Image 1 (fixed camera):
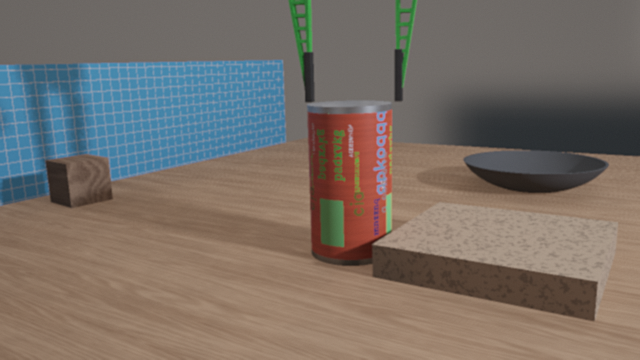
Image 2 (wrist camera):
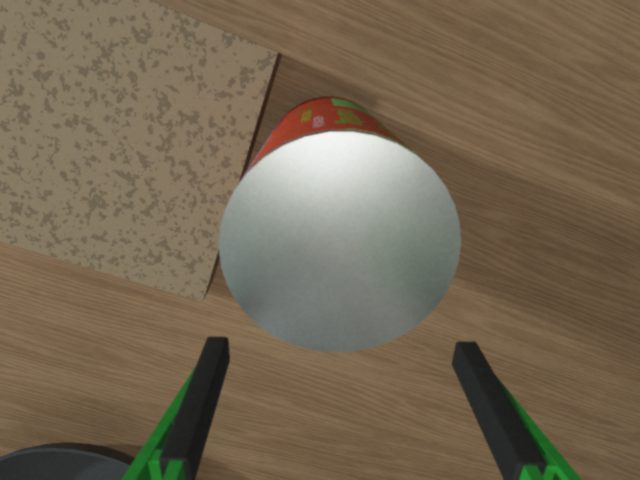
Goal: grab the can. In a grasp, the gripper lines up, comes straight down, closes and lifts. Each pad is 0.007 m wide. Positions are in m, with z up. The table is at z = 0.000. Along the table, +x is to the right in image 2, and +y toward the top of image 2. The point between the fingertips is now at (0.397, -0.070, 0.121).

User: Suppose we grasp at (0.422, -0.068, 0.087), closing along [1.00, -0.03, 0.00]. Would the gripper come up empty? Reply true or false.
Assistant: true
